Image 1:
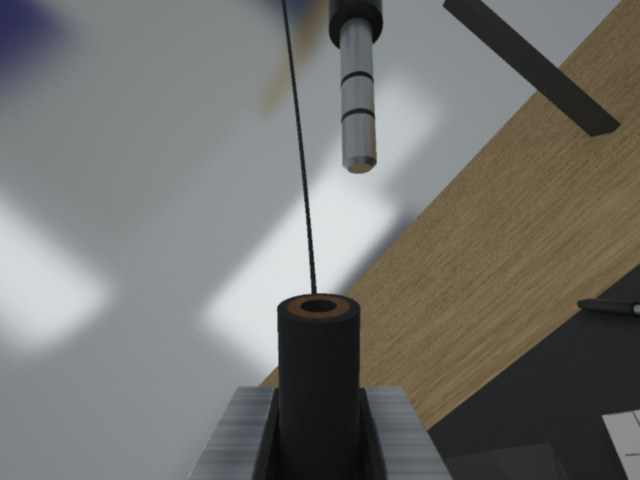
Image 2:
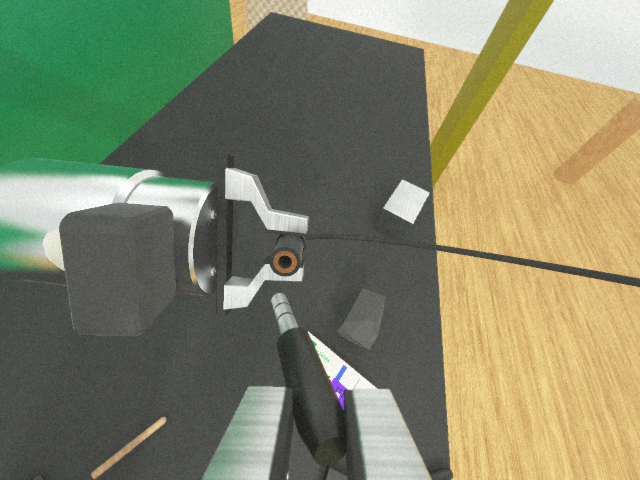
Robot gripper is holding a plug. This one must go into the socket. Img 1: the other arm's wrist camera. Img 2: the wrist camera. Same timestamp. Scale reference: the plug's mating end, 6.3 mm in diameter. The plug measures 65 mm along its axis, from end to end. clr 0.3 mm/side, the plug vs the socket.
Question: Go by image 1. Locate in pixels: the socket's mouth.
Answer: [318, 305]
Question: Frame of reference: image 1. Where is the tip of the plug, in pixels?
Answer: [359, 169]
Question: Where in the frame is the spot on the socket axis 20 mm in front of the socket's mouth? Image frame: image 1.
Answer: [317, 199]
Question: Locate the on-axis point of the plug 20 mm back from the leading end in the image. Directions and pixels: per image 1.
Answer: [356, 72]
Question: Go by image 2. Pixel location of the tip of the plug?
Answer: [278, 298]
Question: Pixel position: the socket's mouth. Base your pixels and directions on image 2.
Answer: [285, 262]
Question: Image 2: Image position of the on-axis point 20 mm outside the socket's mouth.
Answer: [279, 276]
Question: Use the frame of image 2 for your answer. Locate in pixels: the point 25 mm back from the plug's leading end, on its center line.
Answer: [290, 333]
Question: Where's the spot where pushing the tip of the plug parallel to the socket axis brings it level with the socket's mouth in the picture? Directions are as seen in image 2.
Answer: [285, 276]
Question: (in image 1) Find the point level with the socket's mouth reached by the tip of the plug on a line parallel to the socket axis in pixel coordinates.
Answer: [358, 304]
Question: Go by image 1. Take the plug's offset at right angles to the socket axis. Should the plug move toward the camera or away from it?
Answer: toward
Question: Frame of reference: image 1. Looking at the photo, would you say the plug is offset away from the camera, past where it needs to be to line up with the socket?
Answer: Yes
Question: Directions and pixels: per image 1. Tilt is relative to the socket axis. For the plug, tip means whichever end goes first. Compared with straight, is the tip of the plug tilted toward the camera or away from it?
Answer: The tip is tilted 16.7° toward the camera.
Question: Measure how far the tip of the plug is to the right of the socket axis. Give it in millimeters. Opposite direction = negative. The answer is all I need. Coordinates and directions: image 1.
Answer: 8
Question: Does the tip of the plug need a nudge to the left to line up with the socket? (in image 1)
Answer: yes
